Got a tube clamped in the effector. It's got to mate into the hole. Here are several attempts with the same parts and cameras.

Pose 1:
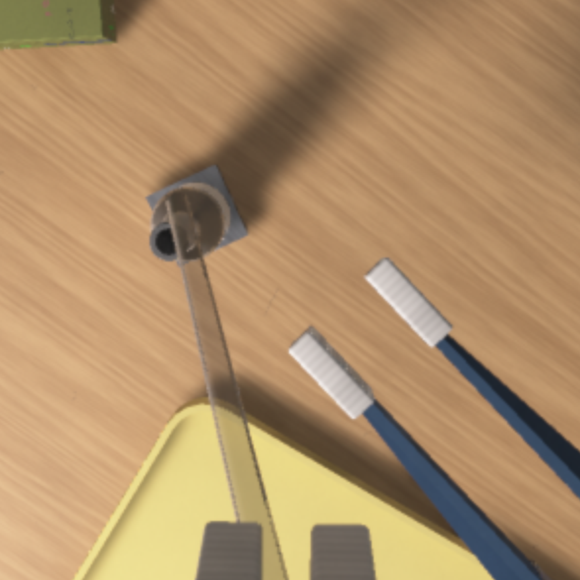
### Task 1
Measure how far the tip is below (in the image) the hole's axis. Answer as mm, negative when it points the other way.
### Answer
-11.0

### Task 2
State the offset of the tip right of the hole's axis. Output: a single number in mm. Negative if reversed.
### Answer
4.0

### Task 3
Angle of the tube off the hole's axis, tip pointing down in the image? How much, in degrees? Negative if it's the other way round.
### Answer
-19
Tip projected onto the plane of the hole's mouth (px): (183, 199)
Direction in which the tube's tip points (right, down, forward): [-0.17, -0.50, 0.85]

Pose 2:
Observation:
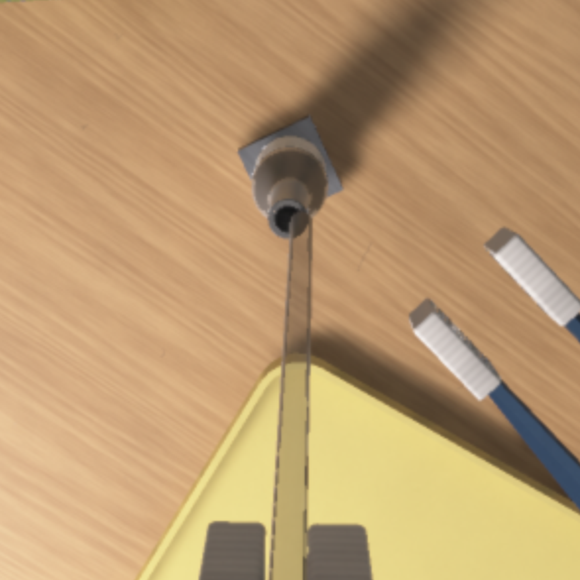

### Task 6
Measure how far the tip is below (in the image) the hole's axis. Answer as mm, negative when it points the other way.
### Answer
0.5

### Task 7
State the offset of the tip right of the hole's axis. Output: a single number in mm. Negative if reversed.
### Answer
3.4

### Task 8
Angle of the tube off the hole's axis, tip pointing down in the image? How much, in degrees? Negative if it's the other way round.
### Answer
-11
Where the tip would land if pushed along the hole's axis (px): (301, 221)
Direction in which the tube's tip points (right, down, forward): [0.03, -0.48, 0.88]

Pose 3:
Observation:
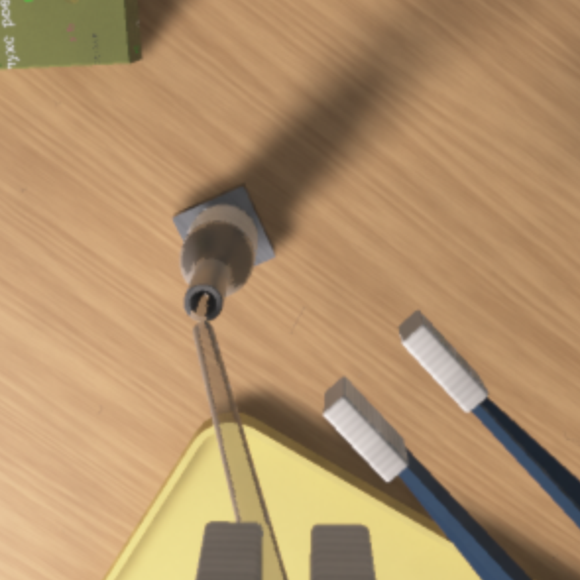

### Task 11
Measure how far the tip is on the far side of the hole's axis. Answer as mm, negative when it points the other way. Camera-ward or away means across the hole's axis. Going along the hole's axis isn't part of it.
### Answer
6.9

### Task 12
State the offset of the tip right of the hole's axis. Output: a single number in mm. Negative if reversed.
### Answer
2.2

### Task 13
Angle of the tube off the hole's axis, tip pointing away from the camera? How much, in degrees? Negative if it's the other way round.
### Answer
3
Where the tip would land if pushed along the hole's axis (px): (203, 330)
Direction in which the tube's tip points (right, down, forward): [-0.13, -0.29, 0.95]
